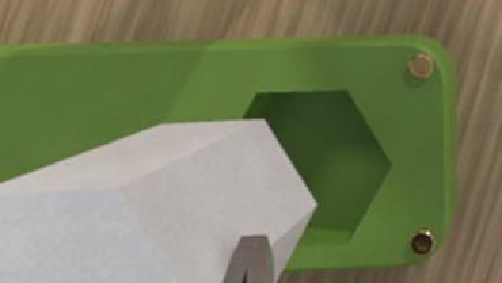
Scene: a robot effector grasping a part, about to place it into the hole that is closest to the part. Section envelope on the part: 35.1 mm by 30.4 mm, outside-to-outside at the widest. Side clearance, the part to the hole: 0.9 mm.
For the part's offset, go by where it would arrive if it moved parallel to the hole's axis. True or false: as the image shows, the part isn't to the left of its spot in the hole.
False

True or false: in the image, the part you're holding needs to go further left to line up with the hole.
False

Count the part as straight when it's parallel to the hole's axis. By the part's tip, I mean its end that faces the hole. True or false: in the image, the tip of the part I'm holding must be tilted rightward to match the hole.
False

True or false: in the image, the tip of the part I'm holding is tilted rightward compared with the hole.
True
